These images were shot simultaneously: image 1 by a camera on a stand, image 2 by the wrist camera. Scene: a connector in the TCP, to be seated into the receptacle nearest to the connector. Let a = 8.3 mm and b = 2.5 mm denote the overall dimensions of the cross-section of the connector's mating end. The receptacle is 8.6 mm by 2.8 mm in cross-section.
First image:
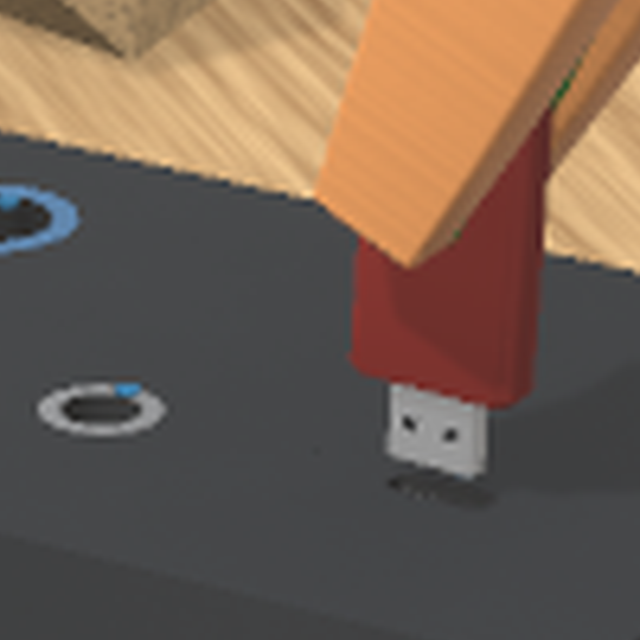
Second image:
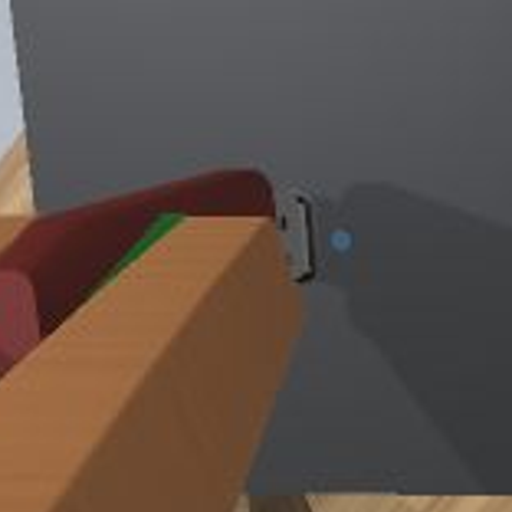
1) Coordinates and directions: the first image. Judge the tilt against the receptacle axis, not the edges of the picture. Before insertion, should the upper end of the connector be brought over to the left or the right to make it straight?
left

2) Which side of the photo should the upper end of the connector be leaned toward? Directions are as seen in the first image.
The left.

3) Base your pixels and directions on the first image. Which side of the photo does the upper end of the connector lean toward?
The right.
